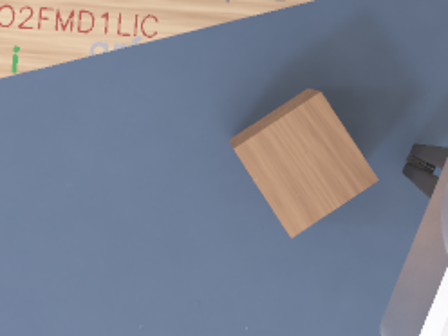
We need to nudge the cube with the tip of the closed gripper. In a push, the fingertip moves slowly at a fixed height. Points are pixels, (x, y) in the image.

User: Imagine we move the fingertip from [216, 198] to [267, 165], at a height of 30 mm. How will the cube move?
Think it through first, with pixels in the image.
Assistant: In the image, it goes mostly right.
The center of mass is at [300, 159].
The push's line passes above the center of mass.
Pushing right, above the center of mass, turns it clockwise.
Answer: It slides, and turns clockwise by about 15° (seen from above).
